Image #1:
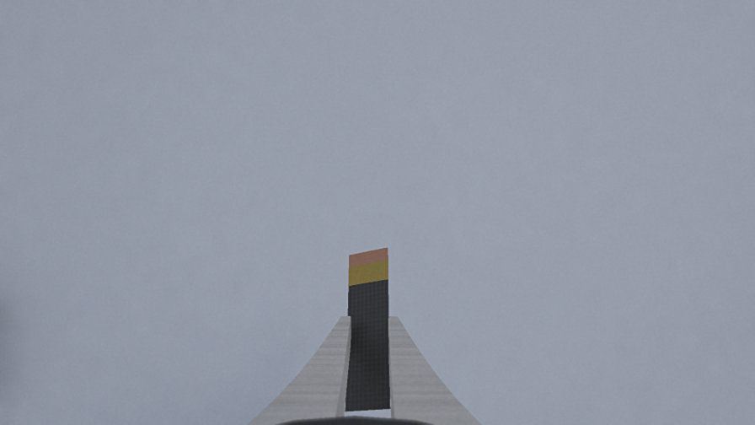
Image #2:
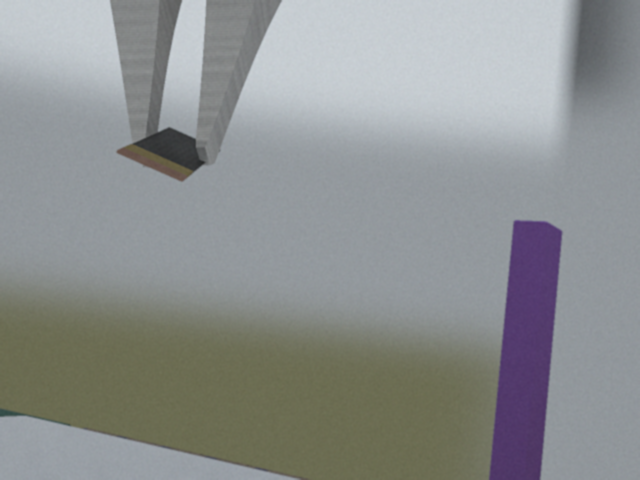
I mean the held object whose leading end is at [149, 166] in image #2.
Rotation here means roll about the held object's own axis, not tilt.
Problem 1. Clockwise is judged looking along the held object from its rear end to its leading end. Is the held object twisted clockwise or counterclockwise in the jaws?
Counterclockwise
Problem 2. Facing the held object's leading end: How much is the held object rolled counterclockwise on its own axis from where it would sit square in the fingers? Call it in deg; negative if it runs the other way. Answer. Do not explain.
-26
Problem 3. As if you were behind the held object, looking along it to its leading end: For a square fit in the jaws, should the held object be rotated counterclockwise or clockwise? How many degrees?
26° clockwise
